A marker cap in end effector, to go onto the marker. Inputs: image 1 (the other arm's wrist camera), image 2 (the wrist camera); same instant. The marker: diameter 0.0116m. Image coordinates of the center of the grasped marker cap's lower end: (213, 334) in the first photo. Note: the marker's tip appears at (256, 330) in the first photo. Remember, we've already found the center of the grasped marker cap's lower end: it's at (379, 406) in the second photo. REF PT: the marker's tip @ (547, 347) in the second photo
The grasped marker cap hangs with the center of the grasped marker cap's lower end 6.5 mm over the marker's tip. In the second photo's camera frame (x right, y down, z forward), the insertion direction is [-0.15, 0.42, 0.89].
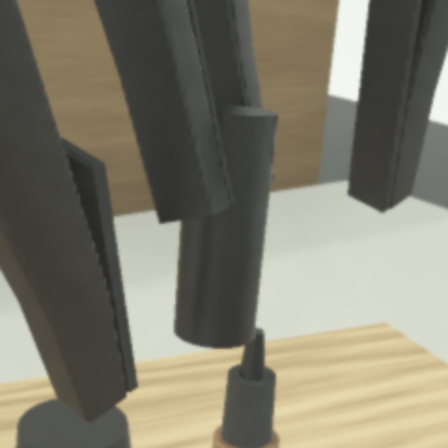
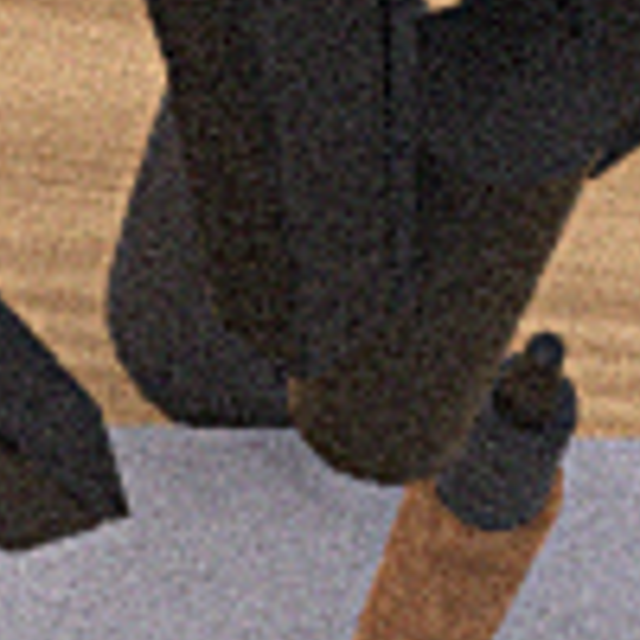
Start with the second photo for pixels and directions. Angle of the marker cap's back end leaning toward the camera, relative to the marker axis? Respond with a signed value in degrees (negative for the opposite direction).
-4.5
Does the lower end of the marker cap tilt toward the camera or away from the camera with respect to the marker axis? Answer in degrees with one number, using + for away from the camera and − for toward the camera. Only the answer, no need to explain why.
-4.5
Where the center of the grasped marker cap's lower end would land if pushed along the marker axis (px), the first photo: (211, 365)
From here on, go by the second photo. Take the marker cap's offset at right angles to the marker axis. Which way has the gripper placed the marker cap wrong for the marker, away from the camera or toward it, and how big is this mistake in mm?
Toward the camera, 15.0 mm.
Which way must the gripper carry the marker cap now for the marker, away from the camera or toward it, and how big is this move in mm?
Away from the camera, 15.0 mm.
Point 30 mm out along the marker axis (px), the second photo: (634, 148)
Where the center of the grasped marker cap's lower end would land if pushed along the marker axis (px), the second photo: (367, 442)
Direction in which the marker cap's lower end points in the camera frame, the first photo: [-0.09, 0.91, 0.41]
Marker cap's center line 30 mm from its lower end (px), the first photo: (228, 169)
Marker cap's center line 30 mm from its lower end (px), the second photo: (466, 181)
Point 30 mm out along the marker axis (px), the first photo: (269, 187)
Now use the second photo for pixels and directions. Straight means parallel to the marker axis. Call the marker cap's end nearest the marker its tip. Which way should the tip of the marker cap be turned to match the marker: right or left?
Right
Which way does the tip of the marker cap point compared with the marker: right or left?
Left
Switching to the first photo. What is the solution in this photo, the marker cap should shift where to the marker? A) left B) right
B
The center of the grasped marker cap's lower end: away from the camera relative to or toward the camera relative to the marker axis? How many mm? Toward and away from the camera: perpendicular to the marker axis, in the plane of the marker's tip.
Toward, 17.0 mm
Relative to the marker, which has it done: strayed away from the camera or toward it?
toward
